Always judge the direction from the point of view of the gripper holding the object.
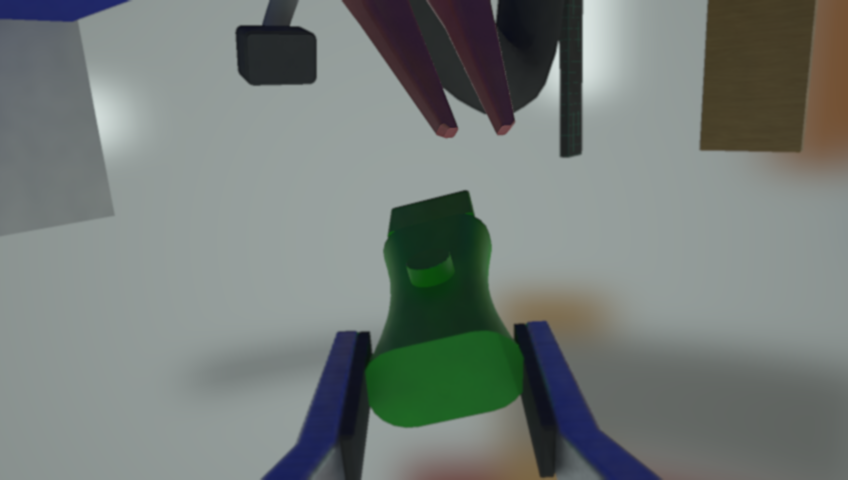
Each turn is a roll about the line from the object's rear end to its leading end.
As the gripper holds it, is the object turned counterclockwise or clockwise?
Counterclockwise
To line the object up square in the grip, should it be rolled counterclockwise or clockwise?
Clockwise
